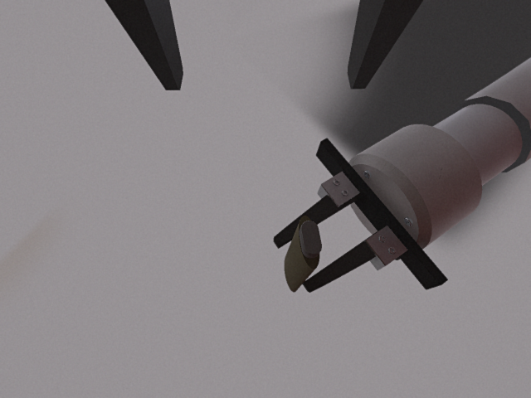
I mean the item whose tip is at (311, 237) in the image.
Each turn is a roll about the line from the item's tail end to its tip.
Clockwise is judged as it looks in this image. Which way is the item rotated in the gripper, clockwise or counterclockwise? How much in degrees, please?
clockwise, 26 deg
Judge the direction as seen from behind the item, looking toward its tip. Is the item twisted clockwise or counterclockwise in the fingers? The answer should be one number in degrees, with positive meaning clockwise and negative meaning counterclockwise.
-26
